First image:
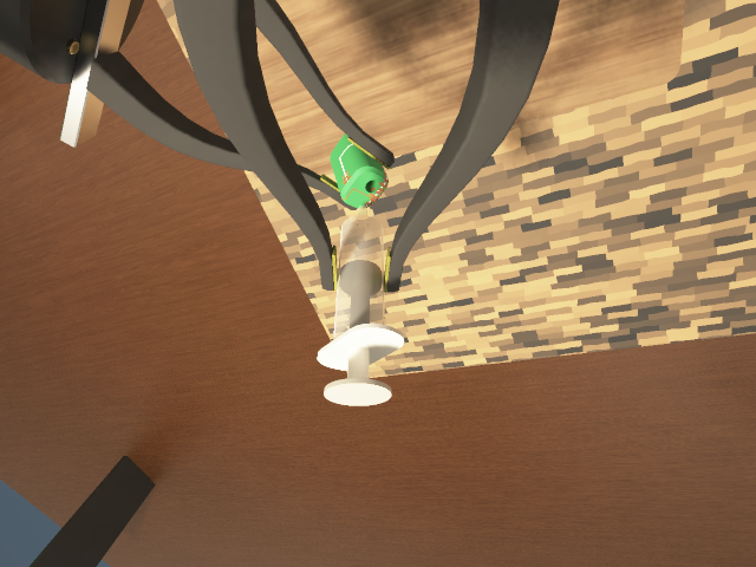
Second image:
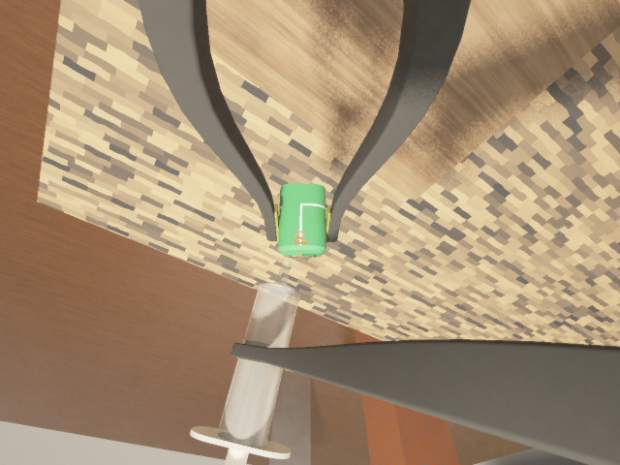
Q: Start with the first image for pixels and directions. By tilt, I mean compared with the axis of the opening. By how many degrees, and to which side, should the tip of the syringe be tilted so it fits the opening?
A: 15° to the left
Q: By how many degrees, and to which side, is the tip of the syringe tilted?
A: 15° to the right
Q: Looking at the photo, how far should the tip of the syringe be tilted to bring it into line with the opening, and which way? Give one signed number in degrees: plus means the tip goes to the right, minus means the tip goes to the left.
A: -15°
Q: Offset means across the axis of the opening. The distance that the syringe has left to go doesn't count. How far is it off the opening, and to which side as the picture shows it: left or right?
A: 7 mm to the left
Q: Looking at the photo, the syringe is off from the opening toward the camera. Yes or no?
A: No
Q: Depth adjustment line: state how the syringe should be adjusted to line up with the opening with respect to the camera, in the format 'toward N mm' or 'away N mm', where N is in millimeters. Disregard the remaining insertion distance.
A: toward 7 mm
